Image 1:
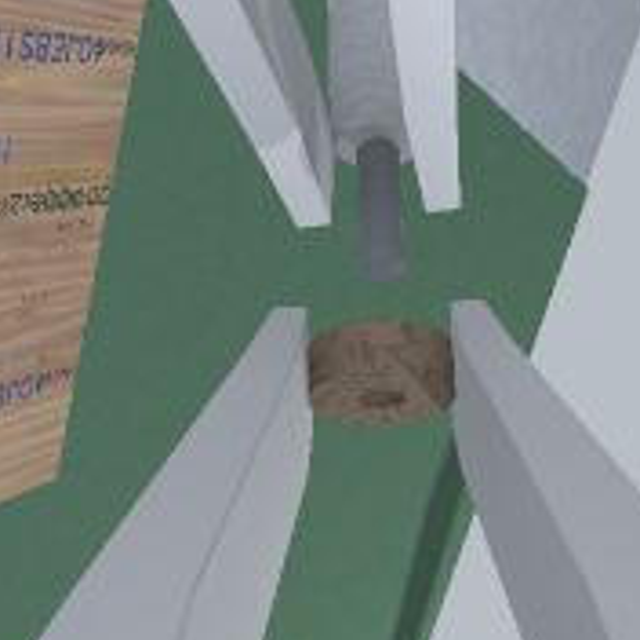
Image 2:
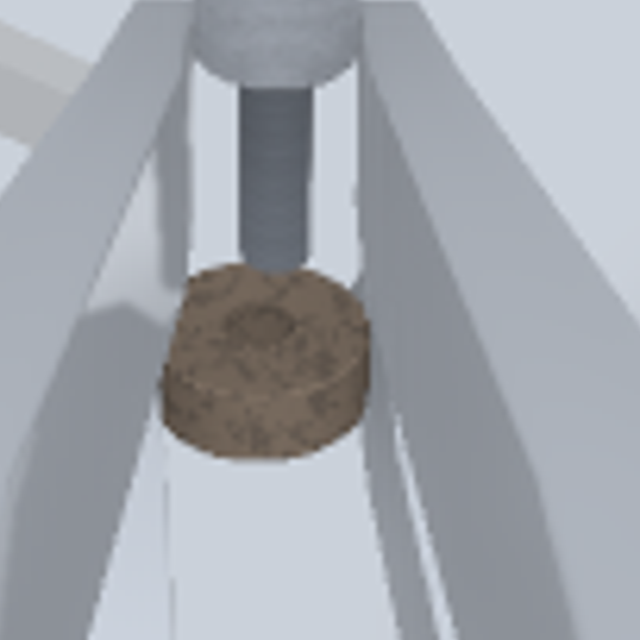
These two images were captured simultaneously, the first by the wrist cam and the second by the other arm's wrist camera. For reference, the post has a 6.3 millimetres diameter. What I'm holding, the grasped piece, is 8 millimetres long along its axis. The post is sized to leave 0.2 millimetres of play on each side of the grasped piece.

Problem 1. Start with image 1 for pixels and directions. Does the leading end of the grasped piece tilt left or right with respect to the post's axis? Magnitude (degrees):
0°
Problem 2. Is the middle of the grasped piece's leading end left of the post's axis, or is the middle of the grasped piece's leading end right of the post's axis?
Left
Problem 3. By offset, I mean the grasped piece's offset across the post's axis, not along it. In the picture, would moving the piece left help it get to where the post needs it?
No
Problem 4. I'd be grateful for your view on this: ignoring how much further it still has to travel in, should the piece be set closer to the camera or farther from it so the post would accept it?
closer
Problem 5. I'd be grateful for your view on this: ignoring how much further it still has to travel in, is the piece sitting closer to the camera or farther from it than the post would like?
farther
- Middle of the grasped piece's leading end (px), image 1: (379, 348)
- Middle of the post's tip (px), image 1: (382, 273)
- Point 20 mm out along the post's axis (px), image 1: (388, 408)
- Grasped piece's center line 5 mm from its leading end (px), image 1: (381, 382)
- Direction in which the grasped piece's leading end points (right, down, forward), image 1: [-0.03, -0.91, 0.41]
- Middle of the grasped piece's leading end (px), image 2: (259, 324)
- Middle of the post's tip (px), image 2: (275, 259)
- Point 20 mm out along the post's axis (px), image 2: (273, 436)
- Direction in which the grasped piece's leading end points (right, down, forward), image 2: [0.00, -0.86, -0.51]
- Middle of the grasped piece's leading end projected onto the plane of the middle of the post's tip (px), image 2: (259, 237)
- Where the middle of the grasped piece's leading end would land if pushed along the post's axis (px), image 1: (377, 285)
